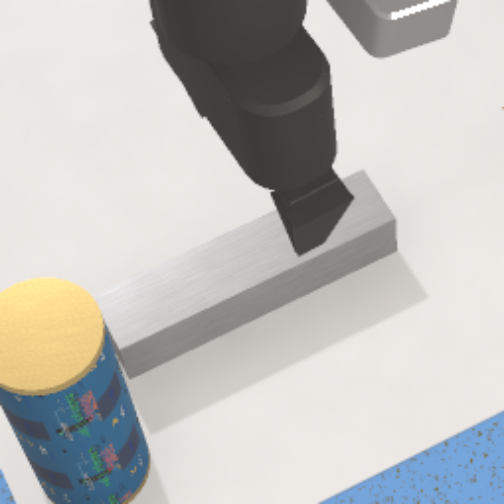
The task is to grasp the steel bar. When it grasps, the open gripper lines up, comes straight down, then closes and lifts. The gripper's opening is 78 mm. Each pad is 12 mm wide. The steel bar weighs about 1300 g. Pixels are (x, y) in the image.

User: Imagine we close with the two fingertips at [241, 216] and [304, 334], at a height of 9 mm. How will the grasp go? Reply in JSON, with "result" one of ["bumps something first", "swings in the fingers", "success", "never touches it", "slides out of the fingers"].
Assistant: {"result": "success"}
